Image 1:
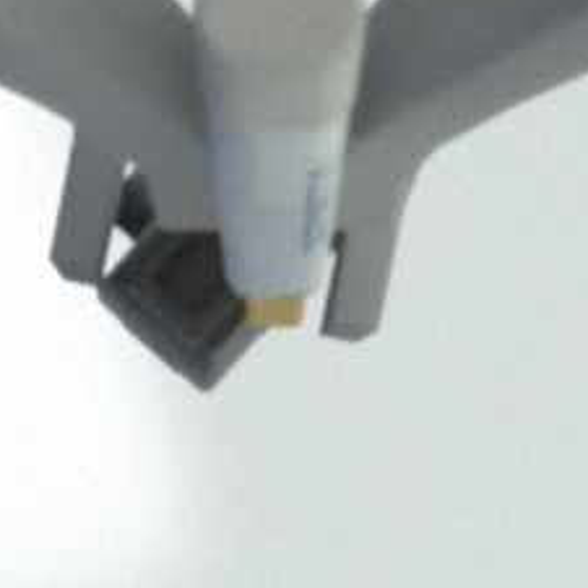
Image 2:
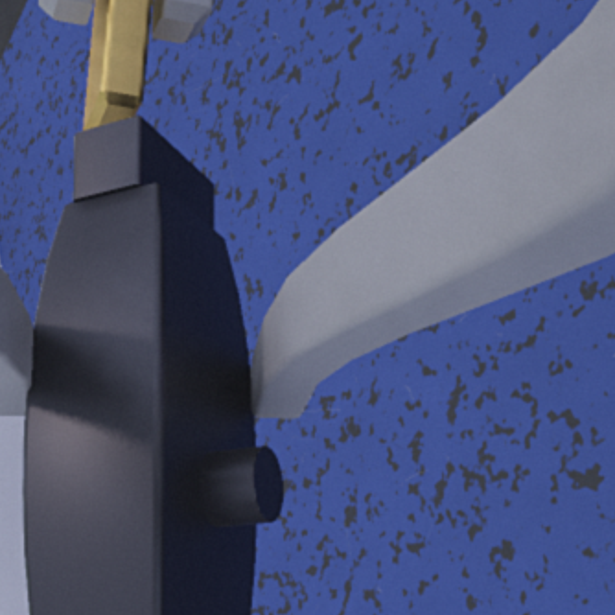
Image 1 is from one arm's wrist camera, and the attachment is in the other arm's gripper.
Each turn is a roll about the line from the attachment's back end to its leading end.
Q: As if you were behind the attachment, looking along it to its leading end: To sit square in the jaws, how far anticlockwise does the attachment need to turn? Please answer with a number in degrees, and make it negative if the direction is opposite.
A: -29
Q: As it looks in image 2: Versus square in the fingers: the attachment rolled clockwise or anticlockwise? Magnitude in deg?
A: anticlockwise, 29°
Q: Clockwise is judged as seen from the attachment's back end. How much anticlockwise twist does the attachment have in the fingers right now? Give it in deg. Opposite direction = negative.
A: 29
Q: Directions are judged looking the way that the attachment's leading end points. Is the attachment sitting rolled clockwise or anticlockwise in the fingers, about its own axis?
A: anticlockwise
